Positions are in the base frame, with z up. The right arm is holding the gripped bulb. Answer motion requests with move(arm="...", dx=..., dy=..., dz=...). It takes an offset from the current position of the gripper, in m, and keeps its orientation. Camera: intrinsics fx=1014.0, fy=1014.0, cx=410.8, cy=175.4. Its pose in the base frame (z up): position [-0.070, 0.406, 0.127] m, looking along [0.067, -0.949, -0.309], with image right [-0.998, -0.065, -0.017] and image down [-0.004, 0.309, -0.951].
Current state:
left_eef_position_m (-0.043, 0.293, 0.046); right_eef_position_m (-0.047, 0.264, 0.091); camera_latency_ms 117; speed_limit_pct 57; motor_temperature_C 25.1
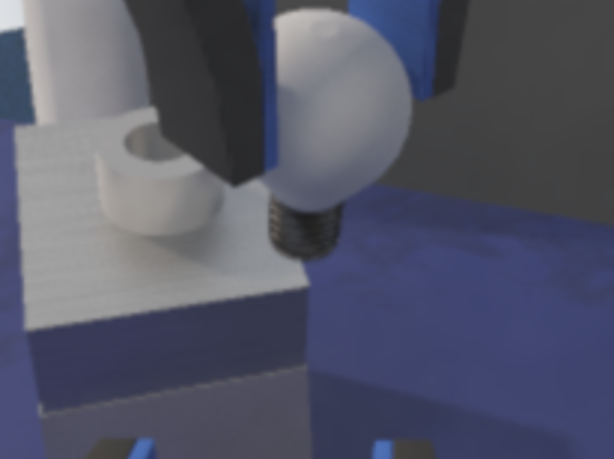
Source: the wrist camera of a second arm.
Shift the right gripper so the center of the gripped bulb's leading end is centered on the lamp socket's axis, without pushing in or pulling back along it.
move(arm="right", dx=0.030, dy=-0.023, dz=0.012)
